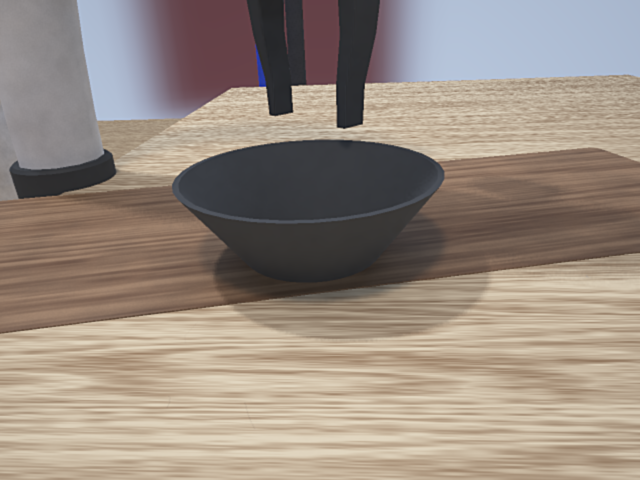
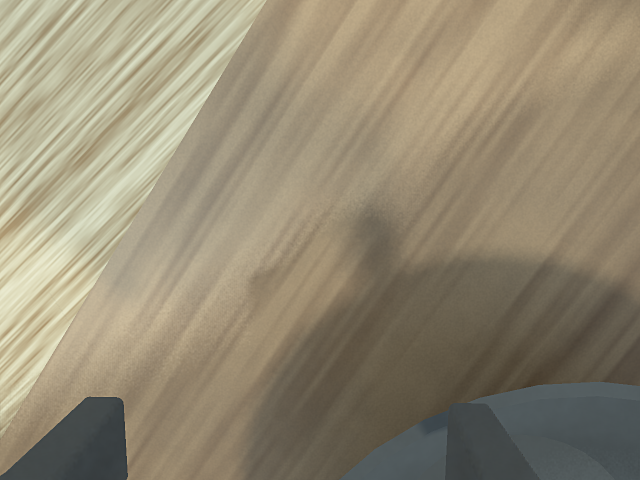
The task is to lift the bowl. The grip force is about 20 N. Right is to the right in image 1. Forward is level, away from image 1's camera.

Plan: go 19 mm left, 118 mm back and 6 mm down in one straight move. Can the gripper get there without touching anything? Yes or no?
Yes
